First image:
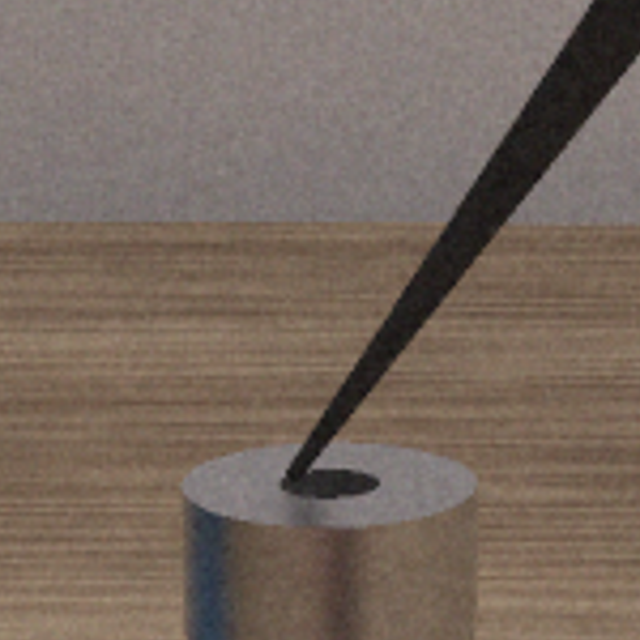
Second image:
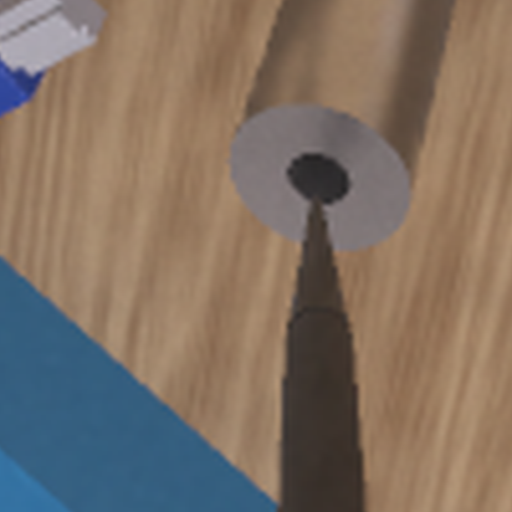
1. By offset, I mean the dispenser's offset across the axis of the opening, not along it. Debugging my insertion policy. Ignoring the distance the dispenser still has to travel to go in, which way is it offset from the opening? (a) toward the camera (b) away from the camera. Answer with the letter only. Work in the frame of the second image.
b
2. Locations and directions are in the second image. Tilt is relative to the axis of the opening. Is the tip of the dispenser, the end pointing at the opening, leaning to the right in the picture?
No
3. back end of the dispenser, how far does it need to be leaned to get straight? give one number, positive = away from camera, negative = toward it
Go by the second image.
+35°
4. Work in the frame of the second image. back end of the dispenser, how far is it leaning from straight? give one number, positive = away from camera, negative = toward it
-35°
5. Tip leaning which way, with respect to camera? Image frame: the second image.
Away from the camera.
